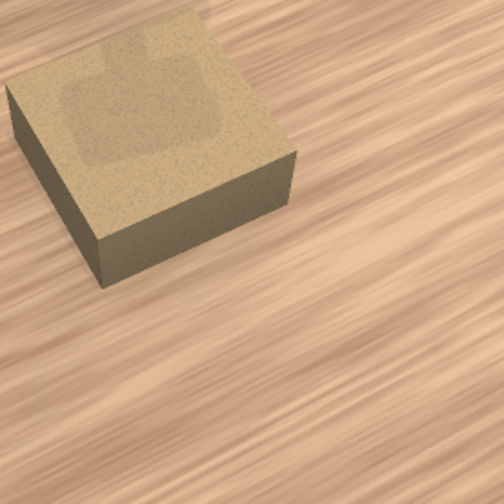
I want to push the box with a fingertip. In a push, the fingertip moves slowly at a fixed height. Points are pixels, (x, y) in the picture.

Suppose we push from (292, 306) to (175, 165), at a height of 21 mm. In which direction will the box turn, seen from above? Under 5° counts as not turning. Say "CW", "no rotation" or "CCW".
no rotation
